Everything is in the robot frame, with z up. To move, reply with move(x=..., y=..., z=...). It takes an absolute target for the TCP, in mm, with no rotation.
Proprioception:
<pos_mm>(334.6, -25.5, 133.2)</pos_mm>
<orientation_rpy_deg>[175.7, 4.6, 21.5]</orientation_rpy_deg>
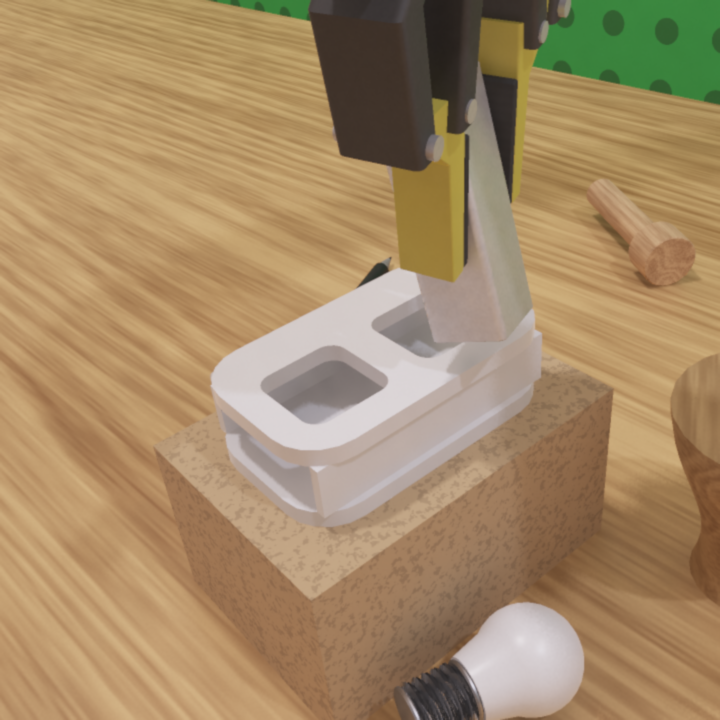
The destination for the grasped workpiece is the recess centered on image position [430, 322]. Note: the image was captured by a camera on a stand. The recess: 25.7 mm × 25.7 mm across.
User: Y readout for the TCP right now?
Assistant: -25.5
